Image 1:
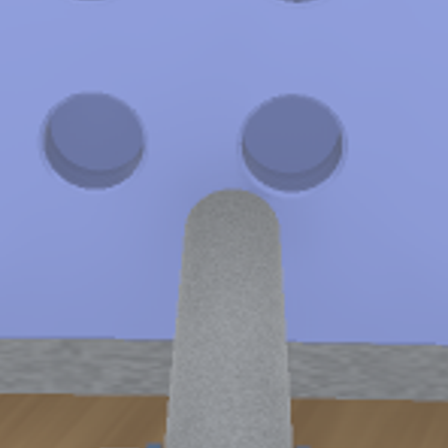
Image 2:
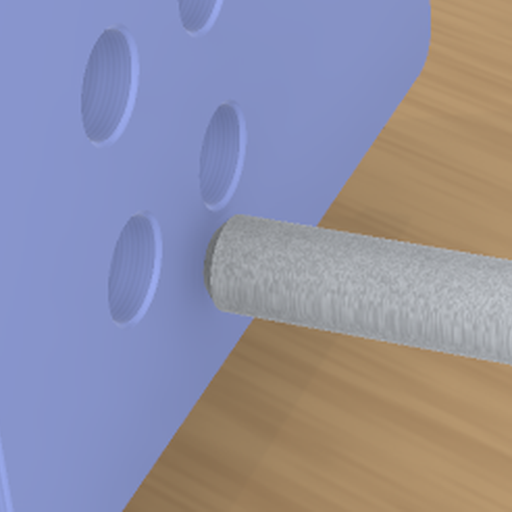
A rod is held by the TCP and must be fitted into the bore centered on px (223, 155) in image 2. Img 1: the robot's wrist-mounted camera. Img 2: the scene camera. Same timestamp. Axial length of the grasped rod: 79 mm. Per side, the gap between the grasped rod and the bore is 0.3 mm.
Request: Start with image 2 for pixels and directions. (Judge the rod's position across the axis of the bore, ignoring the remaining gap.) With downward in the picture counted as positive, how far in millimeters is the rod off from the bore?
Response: +11 mm
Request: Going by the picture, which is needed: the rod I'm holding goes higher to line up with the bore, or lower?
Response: higher
